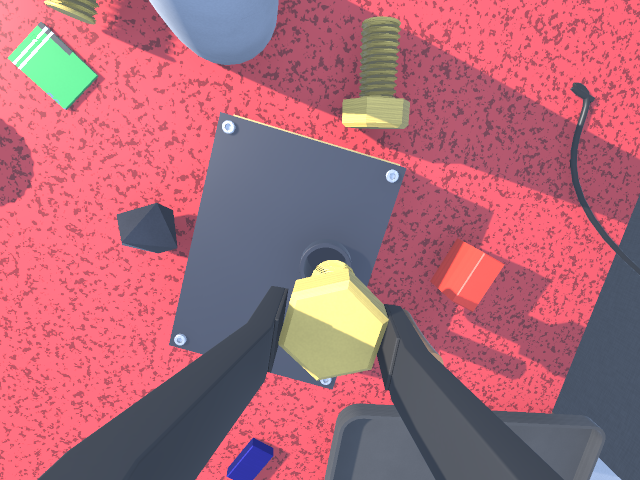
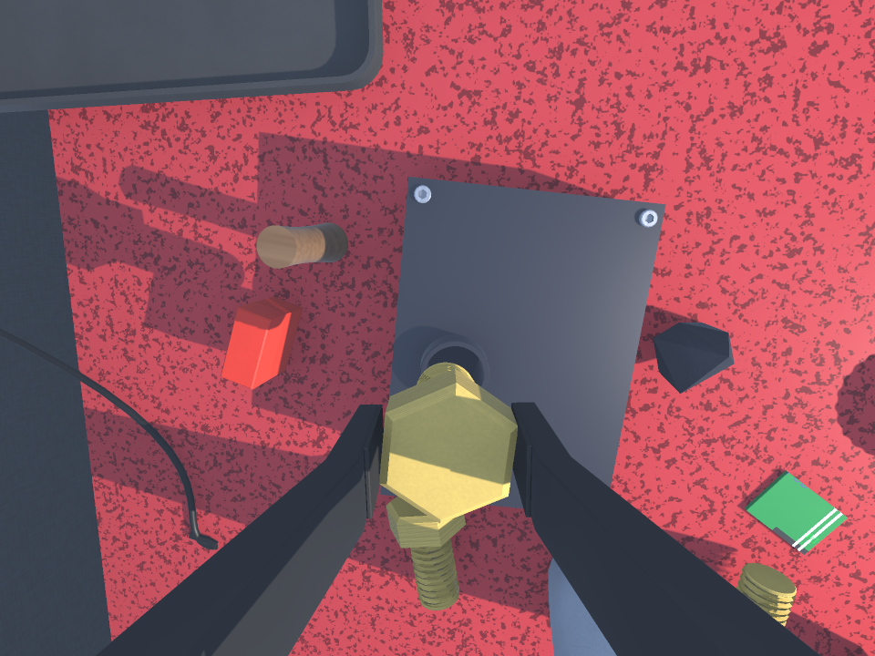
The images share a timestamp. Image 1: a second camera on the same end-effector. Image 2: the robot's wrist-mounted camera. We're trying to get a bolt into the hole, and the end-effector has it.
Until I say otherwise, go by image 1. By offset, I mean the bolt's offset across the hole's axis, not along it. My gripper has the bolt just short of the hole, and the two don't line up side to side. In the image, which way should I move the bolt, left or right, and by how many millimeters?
Left, 4 mm

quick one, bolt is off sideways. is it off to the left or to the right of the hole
to the right

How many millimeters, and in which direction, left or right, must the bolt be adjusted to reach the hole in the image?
4 mm, left
